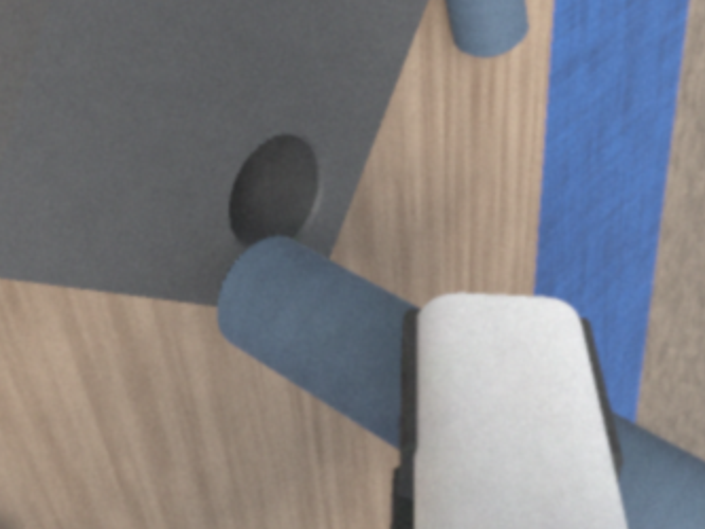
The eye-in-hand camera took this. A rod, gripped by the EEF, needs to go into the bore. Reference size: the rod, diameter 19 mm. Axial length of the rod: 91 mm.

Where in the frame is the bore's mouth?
[278, 196]

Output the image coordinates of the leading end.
[254, 287]

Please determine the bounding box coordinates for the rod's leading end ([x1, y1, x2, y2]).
[218, 243, 288, 330]

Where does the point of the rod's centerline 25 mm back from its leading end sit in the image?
[372, 356]

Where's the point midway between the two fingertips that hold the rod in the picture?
[483, 417]

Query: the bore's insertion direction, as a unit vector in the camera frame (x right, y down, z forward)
[-0.76, -0.42, 0.49]

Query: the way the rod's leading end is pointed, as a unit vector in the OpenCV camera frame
[-0.76, -0.44, 0.47]

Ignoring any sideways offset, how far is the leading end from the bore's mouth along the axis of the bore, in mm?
7 mm

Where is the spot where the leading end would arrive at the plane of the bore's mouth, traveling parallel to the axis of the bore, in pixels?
[226, 272]

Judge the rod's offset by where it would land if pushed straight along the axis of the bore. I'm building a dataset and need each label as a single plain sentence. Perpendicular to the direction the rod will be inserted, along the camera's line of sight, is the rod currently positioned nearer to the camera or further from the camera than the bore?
It is positioned nearer to the camera.

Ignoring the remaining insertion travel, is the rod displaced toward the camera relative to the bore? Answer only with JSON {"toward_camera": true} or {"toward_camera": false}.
{"toward_camera": true}

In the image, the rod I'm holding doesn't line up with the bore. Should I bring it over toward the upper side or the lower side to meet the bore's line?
upper

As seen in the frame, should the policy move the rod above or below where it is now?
Above

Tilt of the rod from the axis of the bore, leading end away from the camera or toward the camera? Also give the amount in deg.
1° toward

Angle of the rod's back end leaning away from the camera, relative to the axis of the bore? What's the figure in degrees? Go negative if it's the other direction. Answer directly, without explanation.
+1

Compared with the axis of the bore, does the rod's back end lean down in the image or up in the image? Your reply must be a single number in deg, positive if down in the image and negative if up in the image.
+1
